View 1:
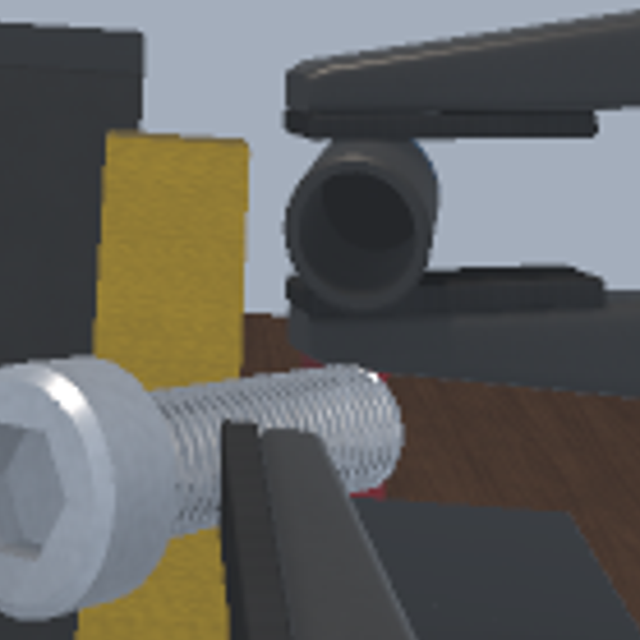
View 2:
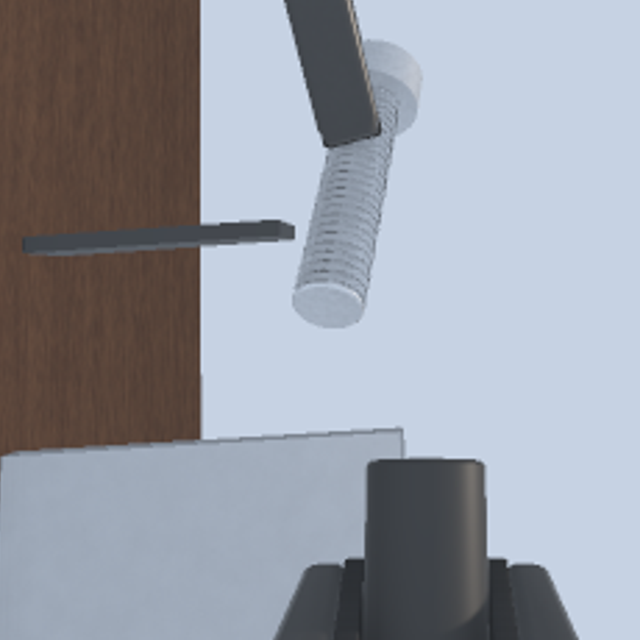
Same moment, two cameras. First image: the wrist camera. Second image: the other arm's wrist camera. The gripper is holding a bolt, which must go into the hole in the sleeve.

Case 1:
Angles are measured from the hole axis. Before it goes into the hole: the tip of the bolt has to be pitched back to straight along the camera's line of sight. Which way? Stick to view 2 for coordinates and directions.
Away from the lens
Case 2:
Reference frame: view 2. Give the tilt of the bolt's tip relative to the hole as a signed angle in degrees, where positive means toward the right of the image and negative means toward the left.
-7°
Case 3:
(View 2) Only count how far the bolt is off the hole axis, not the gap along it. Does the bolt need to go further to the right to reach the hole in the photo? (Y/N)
Y
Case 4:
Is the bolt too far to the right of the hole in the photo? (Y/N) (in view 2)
N
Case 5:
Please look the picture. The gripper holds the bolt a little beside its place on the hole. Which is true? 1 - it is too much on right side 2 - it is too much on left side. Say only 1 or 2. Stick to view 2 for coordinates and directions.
2
